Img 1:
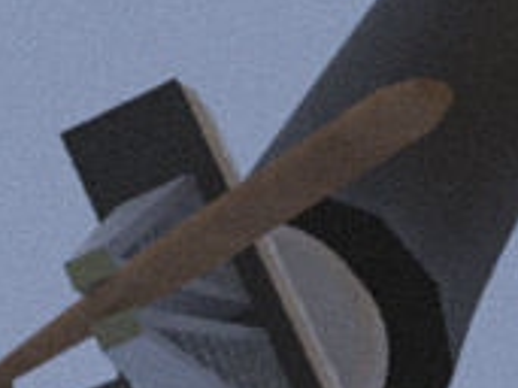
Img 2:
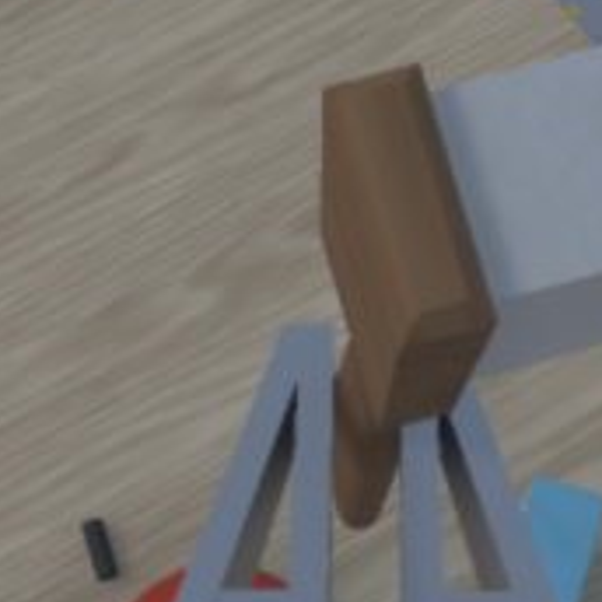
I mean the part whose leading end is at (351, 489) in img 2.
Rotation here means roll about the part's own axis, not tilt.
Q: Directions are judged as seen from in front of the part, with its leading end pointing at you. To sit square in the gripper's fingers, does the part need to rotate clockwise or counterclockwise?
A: Counterclockwise

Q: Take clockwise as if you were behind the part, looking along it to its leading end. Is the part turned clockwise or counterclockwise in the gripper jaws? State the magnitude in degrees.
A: Counterclockwise, 16°

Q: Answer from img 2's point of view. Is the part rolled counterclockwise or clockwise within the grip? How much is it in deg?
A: Counterclockwise, 16°

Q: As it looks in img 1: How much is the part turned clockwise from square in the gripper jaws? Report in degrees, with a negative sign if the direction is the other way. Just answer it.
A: +16
